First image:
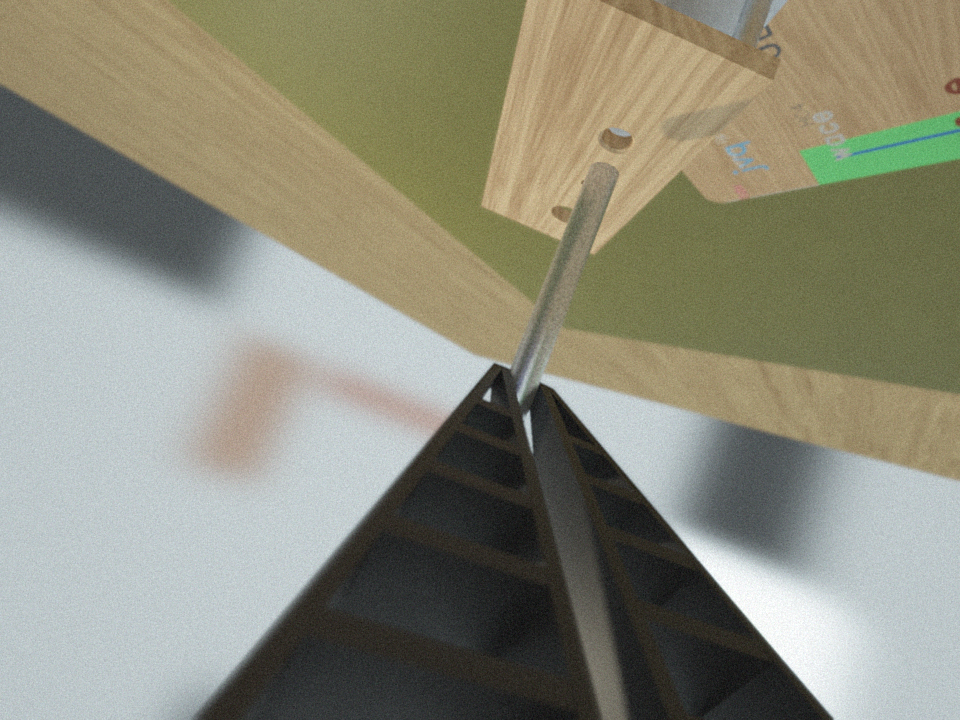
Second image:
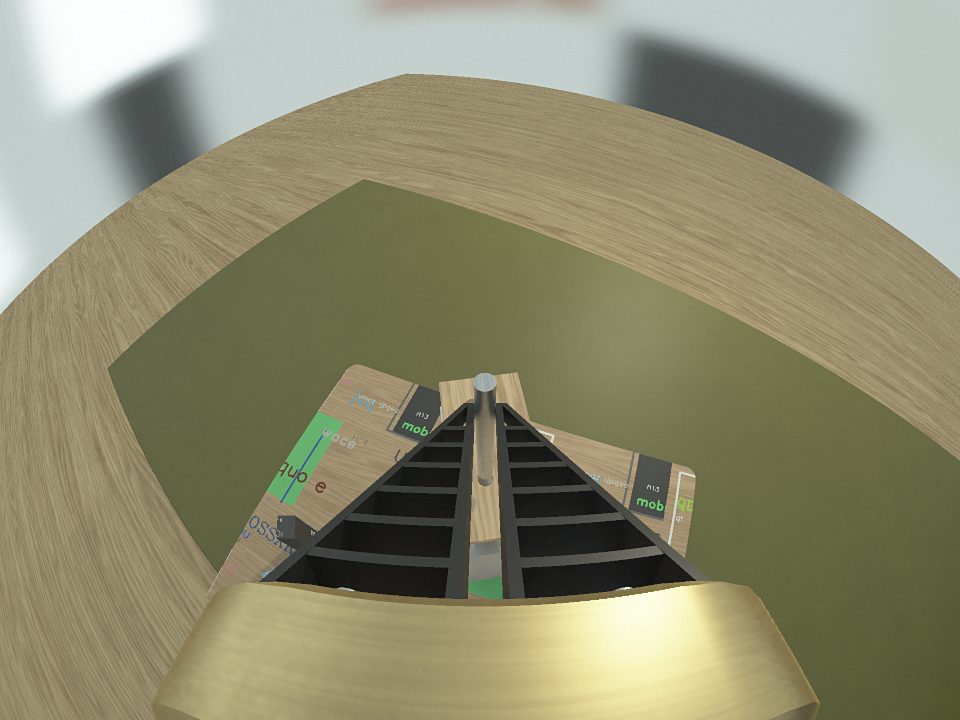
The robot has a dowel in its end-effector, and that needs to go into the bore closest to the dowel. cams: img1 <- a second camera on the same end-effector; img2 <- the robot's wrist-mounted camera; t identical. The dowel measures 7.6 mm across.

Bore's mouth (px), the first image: (616, 141)
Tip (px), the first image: (604, 172)
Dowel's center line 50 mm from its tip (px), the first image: (531, 359)
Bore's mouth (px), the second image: (485, 478)
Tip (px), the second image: (485, 472)
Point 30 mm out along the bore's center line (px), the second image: (485, 454)
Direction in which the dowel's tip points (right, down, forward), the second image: [0.00, 0.64, 0.77]
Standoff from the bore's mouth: 0.0089 m
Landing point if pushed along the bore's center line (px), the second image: (485, 478)
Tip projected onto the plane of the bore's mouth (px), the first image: (616, 141)

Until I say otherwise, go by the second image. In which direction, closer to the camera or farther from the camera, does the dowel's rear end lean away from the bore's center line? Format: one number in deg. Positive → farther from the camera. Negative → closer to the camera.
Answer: 0.0

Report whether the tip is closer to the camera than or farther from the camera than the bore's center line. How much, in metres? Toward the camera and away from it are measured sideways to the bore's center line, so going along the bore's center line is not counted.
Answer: 0.0000 m

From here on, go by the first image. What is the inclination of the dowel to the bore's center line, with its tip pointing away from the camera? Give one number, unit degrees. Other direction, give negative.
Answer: 0.0
